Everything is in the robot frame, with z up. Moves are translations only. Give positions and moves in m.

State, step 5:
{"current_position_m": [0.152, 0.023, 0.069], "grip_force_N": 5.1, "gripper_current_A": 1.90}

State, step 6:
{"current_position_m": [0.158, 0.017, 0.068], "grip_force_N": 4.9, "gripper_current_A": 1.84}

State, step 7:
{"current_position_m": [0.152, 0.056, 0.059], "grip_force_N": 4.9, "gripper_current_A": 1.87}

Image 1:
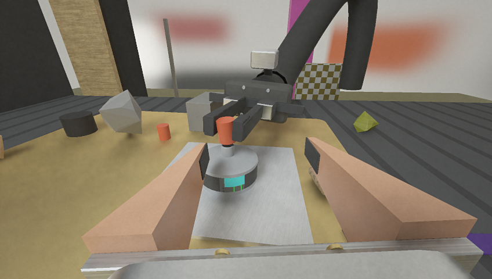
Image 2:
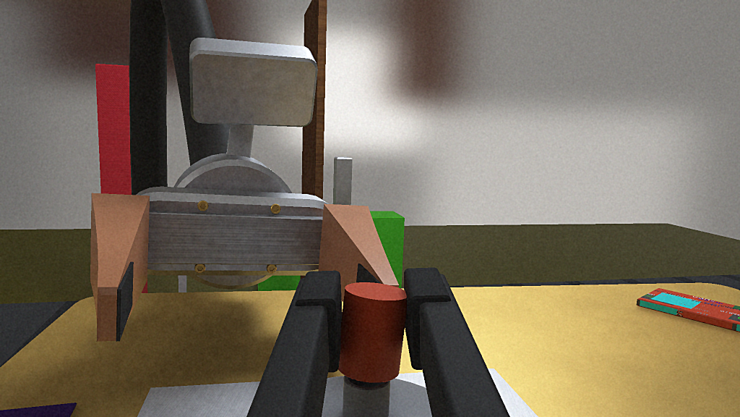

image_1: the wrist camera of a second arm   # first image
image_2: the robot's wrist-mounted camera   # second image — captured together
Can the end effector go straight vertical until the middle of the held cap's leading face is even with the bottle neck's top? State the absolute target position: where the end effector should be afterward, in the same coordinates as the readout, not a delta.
[0.152, 0.056, 0.056]
